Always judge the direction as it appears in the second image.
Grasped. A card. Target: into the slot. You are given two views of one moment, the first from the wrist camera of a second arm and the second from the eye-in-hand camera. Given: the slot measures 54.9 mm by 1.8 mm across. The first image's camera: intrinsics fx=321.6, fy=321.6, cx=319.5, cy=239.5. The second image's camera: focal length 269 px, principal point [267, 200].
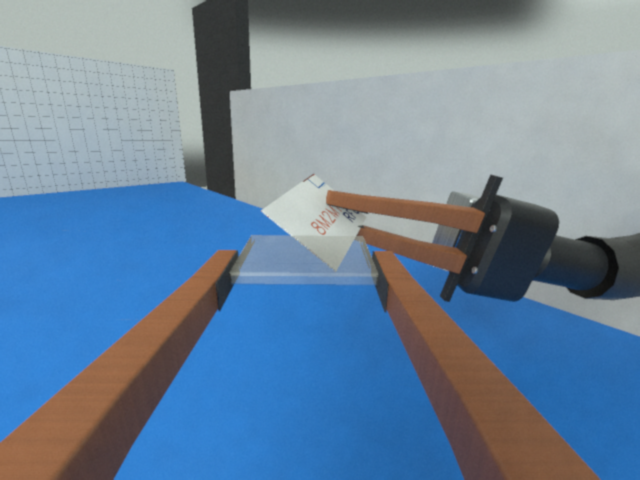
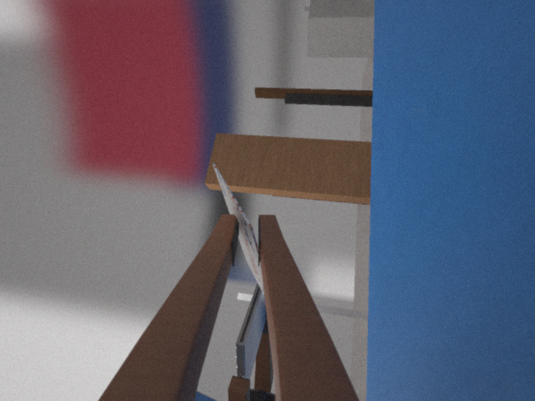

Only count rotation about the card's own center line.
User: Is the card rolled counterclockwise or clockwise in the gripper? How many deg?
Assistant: counterclockwise, 24°
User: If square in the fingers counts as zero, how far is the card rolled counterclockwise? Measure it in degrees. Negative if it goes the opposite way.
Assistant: +24
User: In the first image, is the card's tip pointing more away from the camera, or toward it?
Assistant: toward
